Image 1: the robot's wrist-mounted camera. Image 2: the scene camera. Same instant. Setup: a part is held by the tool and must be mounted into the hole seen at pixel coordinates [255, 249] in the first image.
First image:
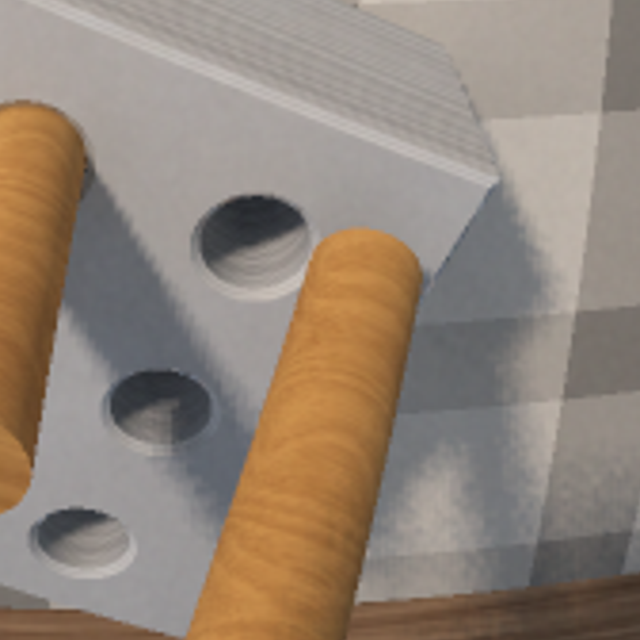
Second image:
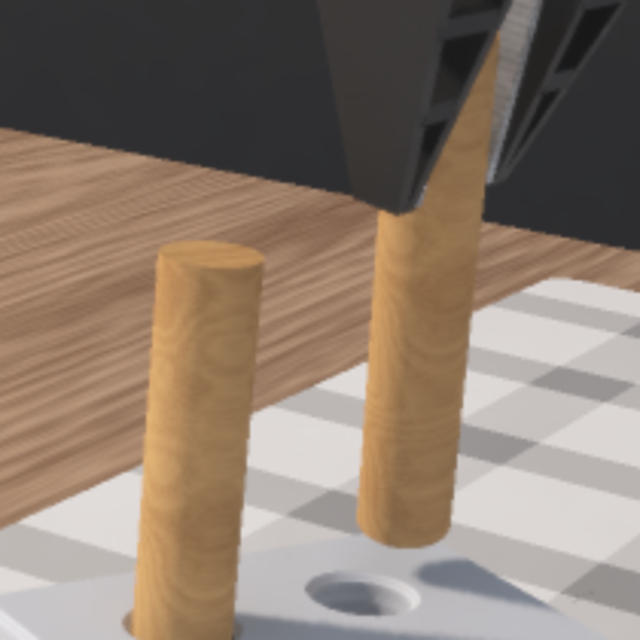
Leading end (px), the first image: [365, 272]
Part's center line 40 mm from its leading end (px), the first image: [283, 579]
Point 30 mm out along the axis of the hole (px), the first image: [267, 432]
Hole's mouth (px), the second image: [362, 593]
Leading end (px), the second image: [403, 520]
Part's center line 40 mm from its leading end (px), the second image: [426, 256]
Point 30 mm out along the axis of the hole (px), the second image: [385, 368]
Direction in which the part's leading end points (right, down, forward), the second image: [-0.02, 0.83, 0.56]
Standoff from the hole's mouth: 6.5 mm
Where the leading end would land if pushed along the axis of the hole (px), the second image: [398, 566]
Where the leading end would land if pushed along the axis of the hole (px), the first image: [359, 239]
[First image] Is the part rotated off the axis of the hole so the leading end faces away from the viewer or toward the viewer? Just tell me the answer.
Toward
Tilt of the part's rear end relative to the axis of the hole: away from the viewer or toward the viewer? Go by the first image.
Away
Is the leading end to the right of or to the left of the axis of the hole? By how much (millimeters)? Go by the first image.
Right, 11.5 mm
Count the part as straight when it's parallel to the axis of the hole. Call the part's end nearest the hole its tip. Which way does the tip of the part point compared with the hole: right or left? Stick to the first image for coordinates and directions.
Right
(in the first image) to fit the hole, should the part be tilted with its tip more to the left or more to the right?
left
